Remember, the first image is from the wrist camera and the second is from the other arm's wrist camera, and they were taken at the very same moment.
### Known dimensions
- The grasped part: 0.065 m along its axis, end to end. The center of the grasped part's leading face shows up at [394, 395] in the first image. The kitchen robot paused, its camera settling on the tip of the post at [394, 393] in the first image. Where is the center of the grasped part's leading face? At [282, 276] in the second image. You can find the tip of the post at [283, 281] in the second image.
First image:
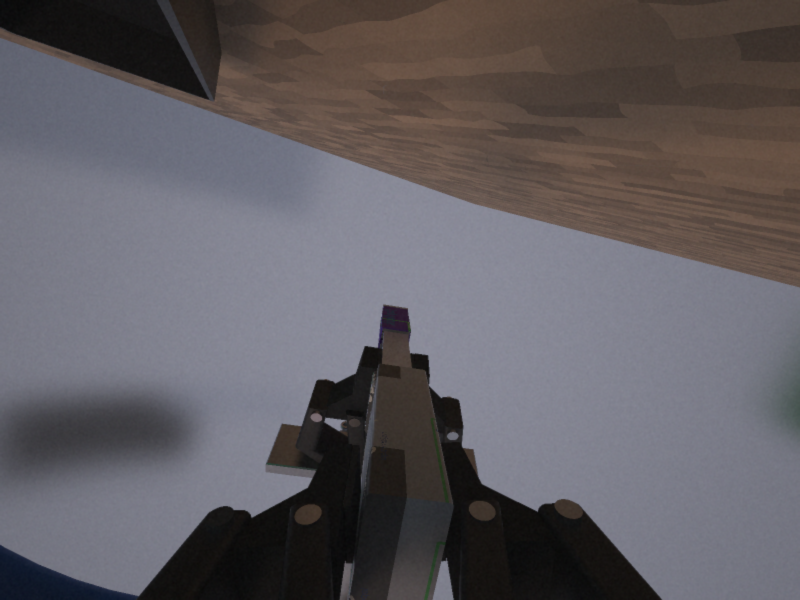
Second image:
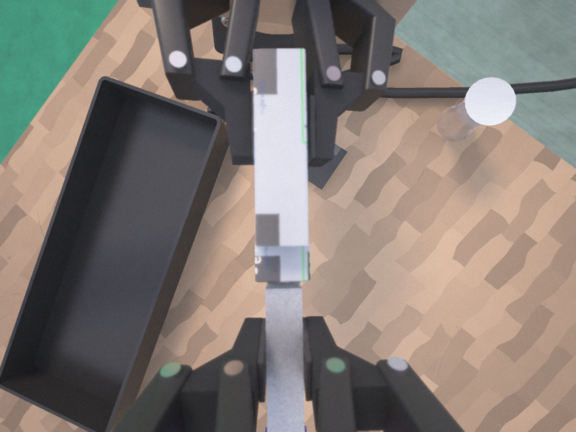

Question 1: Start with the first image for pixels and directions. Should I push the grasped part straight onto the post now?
Yes. It's lined up and straight, so guide it straight on.
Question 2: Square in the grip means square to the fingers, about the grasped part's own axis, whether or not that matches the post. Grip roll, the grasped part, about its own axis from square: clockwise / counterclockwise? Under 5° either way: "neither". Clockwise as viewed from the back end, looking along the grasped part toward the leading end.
clockwise
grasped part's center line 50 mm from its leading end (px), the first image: [395, 508]
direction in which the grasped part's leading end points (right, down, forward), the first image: [-0.02, -0.23, 0.97]
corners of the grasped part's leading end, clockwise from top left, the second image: [259, 272], [306, 271], [310, 281], [254, 282]
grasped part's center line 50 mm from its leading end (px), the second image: [280, 123]
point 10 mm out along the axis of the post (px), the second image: [283, 250]
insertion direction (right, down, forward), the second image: [0.02, 1.00, -0.03]
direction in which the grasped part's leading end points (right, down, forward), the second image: [0.02, 1.00, -0.03]
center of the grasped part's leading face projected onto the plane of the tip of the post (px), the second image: [282, 281]
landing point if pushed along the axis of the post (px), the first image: [394, 393]
